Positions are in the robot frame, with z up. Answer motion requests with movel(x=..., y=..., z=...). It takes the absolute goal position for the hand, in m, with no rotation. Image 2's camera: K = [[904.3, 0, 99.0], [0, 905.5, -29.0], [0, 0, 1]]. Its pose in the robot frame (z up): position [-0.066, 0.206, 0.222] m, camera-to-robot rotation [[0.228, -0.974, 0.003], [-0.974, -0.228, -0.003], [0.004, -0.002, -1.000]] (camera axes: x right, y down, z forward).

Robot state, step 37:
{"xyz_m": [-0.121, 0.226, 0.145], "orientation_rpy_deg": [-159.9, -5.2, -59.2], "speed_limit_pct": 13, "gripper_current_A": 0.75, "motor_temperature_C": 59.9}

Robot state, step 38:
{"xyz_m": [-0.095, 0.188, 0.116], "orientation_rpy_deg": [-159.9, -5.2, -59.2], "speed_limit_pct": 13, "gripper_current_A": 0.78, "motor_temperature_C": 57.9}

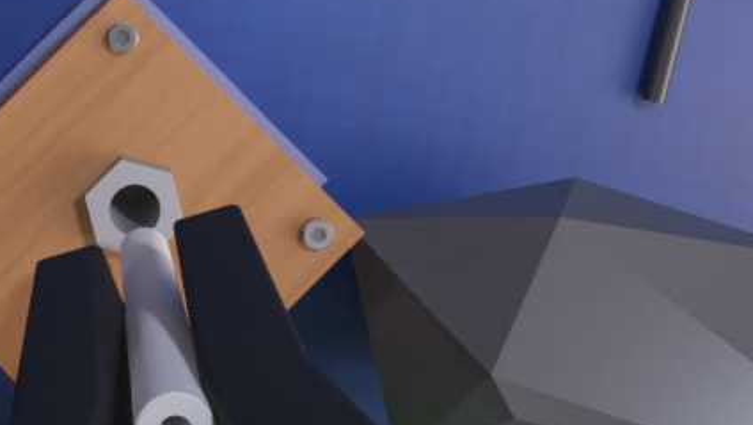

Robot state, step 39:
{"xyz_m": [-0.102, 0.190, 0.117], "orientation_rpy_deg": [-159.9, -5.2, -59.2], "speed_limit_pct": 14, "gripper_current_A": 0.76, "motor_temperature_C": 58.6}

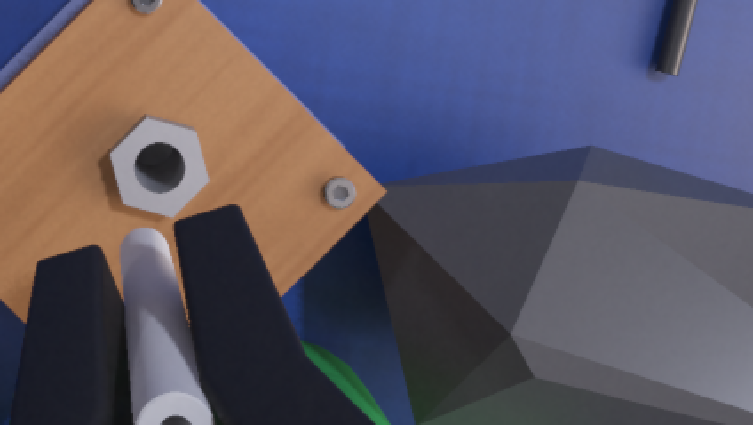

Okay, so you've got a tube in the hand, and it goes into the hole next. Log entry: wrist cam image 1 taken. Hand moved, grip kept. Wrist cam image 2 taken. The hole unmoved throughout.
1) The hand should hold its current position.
movel(x=-0.102, y=0.190, z=0.117)
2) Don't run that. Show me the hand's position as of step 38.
[-0.095, 0.188, 0.116]
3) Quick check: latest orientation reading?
[-159.9, -5.2, -59.2]
